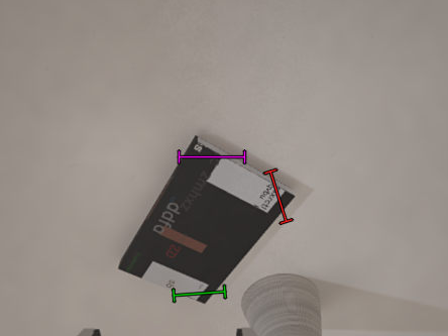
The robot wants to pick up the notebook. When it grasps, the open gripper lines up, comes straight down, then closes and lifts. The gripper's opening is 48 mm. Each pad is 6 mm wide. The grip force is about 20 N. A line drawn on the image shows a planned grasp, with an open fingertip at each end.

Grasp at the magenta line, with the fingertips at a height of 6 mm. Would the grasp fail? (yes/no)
yes
